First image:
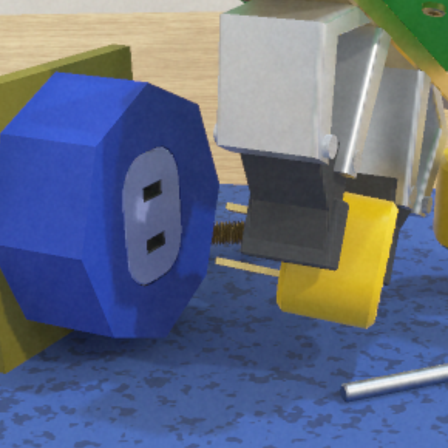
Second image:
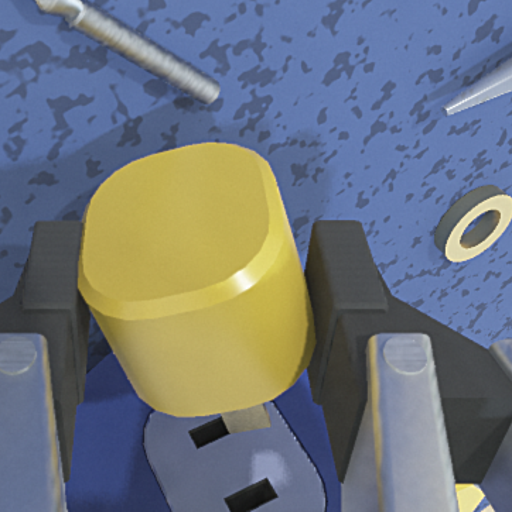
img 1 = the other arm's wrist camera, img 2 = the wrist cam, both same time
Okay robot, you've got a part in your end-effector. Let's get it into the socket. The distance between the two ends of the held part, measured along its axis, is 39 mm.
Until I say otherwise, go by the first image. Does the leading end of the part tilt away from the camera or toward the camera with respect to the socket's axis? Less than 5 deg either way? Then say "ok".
Toward
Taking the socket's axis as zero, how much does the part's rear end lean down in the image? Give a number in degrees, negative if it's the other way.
2
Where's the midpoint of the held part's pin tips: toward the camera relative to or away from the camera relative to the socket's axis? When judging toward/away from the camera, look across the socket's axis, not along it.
Toward
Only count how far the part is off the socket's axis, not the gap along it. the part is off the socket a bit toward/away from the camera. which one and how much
toward, 1.3 mm
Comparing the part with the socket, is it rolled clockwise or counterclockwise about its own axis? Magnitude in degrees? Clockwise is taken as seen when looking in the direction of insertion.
Clockwise, 25 deg
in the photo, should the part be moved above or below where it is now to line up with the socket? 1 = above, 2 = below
1
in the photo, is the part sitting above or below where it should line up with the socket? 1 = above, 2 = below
2
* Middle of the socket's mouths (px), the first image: (154, 217)
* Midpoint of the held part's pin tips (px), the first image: (222, 233)
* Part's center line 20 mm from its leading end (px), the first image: (305, 251)
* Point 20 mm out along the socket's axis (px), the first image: (227, 228)
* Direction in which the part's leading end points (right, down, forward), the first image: [-0.98, -0.21, 0.03]
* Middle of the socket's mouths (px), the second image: (231, 463)
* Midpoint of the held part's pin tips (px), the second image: (246, 389)
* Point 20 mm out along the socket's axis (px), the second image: (239, 394)
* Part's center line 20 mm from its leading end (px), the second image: (212, 308)
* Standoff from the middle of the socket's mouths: 19.3 mm
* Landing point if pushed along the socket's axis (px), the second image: (237, 454)
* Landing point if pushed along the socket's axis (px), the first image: (150, 222)
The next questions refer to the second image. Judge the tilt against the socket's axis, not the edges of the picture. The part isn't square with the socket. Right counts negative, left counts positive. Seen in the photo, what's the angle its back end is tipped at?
18°
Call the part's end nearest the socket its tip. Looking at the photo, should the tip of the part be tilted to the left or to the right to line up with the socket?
To the left.
